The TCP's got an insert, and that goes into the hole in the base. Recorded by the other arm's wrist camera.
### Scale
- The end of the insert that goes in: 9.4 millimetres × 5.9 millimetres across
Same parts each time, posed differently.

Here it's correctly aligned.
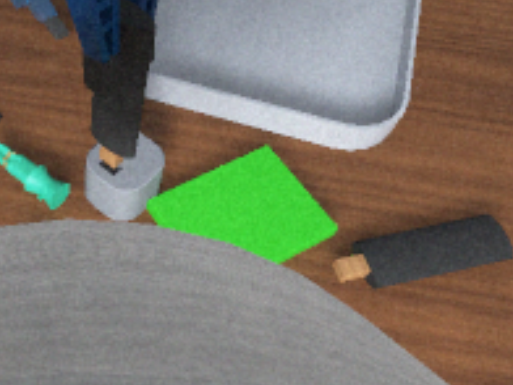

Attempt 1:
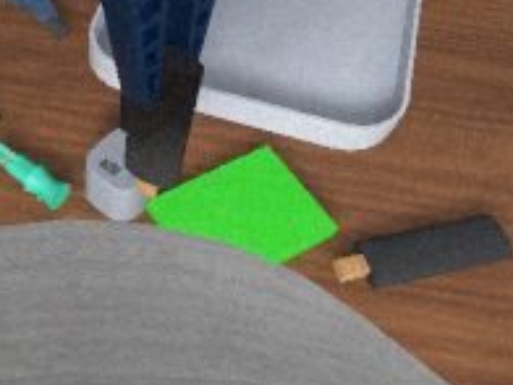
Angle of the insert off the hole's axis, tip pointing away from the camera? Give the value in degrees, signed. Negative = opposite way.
+3

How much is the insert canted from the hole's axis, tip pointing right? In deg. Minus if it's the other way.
+1

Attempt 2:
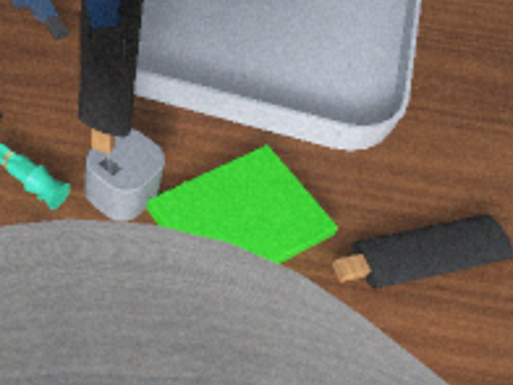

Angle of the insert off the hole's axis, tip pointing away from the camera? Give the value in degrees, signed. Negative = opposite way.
-9

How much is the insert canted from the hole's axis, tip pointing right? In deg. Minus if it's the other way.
+1

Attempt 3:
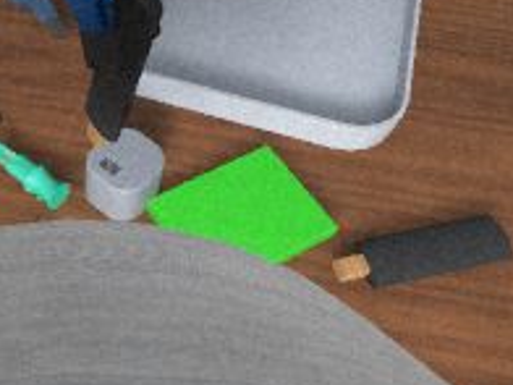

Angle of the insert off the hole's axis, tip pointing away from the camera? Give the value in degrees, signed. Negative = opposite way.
+1

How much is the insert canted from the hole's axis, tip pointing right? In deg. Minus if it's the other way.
-8

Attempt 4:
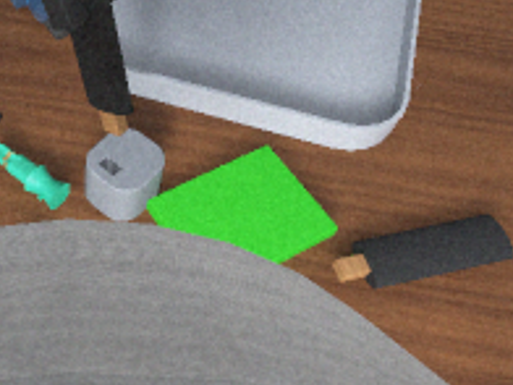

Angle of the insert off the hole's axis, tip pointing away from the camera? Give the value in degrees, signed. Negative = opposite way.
-13

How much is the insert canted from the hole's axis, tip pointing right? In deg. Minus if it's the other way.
+16

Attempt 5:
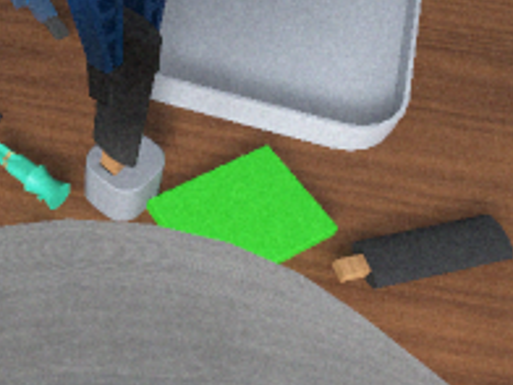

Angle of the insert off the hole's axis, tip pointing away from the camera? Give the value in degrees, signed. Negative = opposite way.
+1

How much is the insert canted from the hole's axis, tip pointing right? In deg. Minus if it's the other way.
-2

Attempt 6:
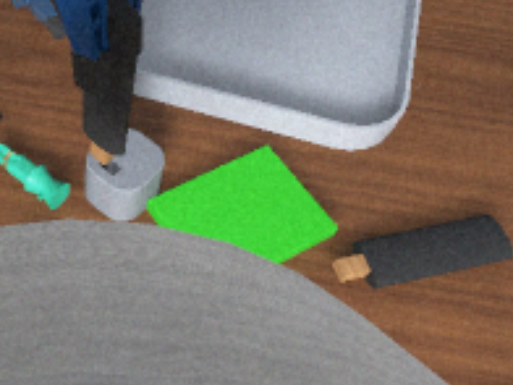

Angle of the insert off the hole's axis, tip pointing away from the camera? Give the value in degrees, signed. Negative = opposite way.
0

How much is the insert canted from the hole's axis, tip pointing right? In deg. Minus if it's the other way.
0

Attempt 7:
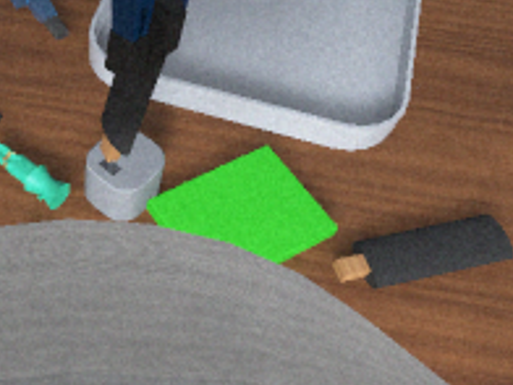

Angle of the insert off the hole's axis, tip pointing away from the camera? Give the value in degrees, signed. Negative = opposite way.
-5

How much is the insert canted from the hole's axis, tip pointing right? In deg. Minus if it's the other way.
-9
